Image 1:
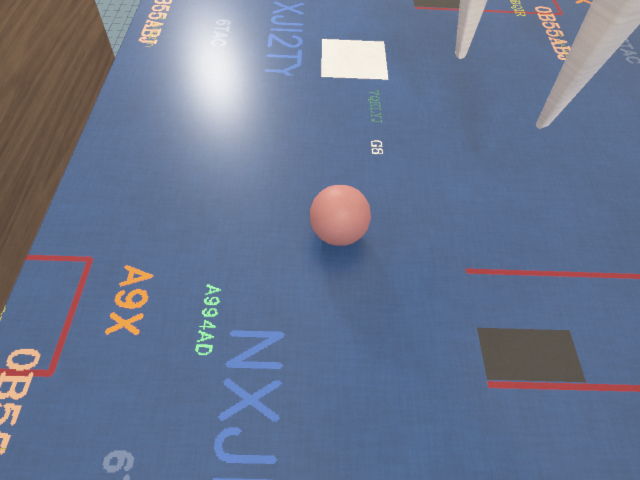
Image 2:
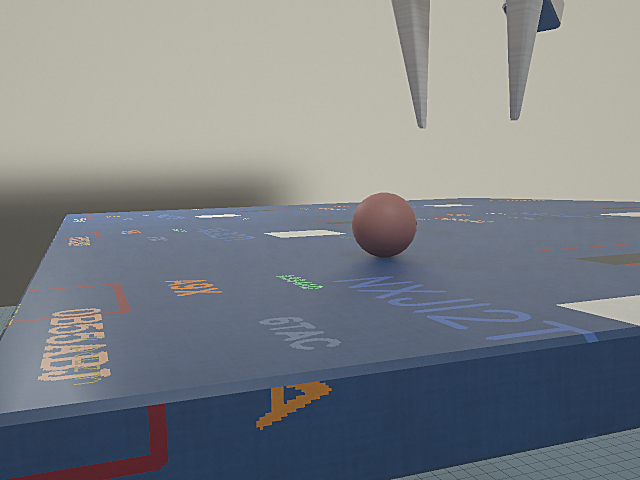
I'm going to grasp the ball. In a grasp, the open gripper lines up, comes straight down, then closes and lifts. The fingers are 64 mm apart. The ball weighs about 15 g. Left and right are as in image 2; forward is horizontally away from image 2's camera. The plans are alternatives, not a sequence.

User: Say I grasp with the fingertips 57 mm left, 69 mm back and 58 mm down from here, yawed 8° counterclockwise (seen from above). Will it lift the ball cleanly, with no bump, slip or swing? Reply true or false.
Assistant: true

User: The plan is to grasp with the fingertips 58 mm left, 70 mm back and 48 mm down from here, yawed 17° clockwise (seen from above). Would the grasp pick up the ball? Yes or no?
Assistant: No

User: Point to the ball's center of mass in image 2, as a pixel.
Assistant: (384, 224)

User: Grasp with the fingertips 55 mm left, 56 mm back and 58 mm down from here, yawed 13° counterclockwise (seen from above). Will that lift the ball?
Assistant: No.

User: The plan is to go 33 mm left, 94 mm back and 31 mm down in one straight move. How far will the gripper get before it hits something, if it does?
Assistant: All the way

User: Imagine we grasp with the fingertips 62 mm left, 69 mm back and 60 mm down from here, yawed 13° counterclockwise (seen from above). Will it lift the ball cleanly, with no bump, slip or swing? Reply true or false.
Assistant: true

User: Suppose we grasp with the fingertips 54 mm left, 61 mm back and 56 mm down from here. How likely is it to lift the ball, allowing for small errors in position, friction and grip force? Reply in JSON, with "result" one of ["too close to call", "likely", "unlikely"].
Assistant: {"result": "unlikely"}

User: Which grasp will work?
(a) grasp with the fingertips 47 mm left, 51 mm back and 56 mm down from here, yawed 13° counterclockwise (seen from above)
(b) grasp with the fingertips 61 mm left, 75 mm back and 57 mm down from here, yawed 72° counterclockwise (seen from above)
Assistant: (b)

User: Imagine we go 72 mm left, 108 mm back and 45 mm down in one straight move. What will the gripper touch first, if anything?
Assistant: Nothing
